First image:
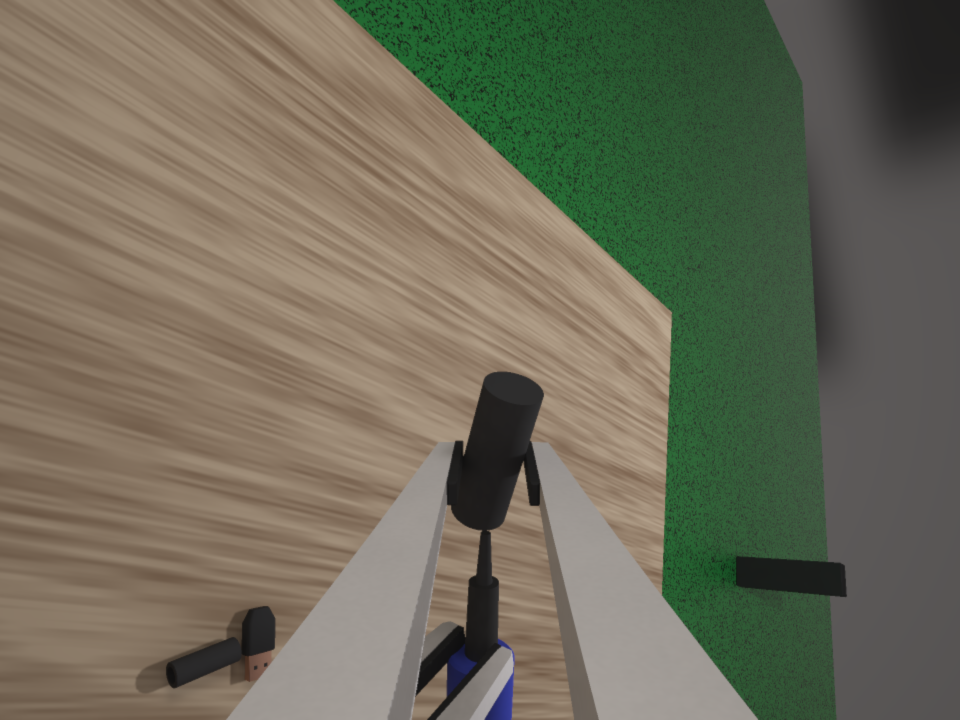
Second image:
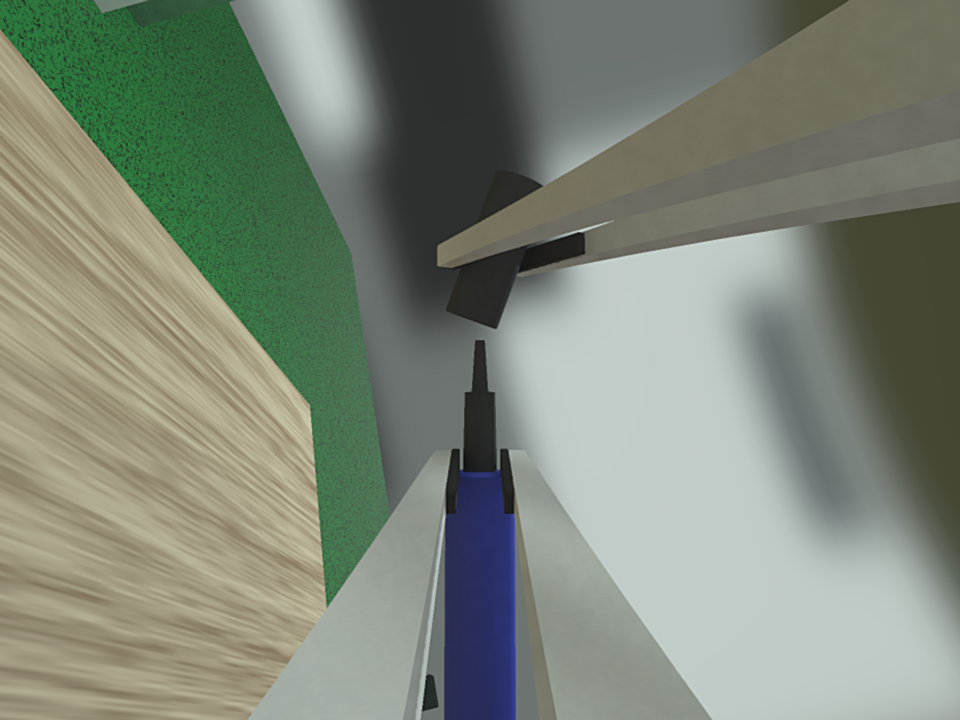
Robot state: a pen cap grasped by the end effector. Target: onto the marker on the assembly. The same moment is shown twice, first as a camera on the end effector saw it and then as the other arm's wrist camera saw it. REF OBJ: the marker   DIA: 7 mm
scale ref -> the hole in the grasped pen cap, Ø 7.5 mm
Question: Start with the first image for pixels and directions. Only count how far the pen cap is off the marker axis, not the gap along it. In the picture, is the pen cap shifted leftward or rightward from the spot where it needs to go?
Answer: It's shifted leftward.
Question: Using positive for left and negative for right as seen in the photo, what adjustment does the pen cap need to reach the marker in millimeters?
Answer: -2 mm
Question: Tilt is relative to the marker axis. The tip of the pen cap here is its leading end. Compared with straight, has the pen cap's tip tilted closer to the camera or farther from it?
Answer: Farther from the camera.
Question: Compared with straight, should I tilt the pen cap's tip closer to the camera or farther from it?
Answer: Closer to the camera.
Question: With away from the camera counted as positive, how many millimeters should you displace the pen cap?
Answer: -1 mm
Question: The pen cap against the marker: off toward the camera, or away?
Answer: away
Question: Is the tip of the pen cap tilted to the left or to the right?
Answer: The tip is tilted to the left.
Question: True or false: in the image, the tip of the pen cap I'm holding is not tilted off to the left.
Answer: False
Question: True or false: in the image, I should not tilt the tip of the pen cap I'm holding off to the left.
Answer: True
